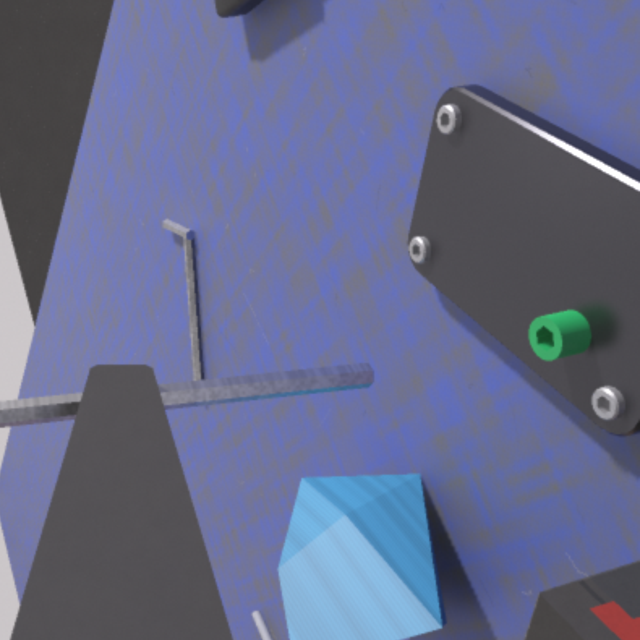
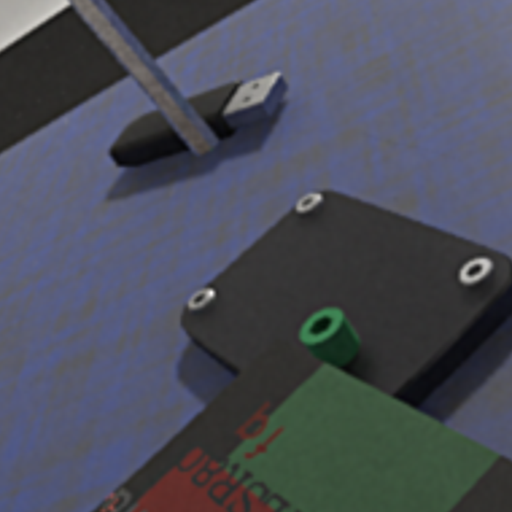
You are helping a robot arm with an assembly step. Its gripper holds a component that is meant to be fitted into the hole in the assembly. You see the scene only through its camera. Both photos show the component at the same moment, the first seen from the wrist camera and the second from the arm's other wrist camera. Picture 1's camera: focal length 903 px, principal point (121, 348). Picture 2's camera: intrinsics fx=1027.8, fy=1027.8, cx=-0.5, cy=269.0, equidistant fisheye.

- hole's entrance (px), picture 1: (545, 338)
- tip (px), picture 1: (369, 374)
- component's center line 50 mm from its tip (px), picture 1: (13, 413)
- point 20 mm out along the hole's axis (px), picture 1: (431, 364)
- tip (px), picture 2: (208, 149)
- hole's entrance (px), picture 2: (321, 325)
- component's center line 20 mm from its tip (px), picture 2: (106, 24)
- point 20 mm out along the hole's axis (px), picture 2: (246, 217)
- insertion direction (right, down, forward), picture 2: [0.62, 0.72, 0.33]
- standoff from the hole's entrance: 30.8 mm
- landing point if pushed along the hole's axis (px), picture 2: (328, 321)
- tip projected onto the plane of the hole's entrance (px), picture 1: (548, 334)
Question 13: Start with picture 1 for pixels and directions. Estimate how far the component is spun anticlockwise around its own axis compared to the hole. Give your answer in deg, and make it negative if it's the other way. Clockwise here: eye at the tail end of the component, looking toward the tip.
0.0
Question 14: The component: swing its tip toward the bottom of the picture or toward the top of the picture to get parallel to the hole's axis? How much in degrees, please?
up, 6.4°
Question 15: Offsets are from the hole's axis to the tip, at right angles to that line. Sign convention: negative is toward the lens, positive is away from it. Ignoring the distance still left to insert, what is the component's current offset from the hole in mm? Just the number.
-1.0
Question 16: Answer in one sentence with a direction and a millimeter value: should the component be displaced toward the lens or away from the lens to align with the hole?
It should be displaced 1.0 mm away from the lens.
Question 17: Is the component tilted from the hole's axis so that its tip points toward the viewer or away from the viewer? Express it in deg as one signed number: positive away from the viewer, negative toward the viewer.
-7.6
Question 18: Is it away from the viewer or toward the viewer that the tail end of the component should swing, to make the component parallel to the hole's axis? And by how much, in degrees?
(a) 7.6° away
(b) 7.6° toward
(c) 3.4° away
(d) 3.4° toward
b
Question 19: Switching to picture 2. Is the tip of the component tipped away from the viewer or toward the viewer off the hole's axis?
toward
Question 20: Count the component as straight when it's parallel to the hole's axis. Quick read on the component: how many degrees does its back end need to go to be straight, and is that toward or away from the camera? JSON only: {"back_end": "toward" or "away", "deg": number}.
{"back_end": "toward", "deg": 9.5}
